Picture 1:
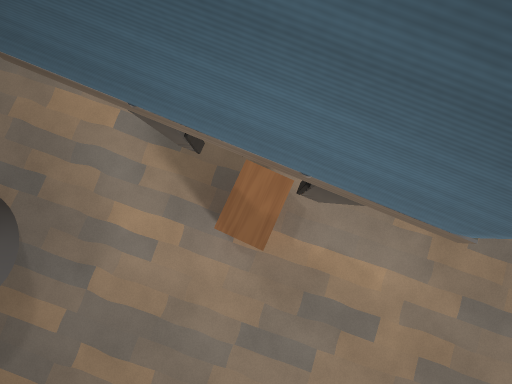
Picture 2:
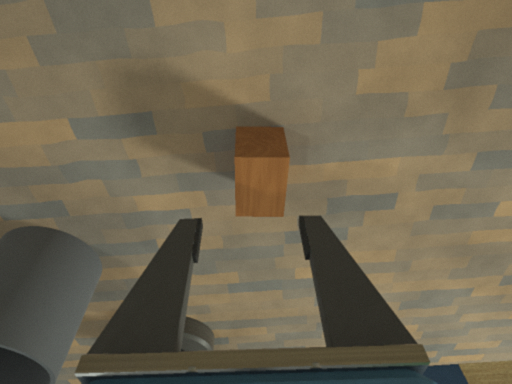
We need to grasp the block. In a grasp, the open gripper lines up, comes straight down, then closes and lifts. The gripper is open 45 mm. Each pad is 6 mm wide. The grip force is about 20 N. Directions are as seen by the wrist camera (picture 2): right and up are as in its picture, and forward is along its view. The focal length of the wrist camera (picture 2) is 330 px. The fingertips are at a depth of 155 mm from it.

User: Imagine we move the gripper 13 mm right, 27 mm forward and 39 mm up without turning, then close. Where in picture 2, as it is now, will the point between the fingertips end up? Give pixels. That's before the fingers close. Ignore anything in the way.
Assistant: (274, 146)

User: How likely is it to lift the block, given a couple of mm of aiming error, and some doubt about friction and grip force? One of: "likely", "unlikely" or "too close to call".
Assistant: unlikely
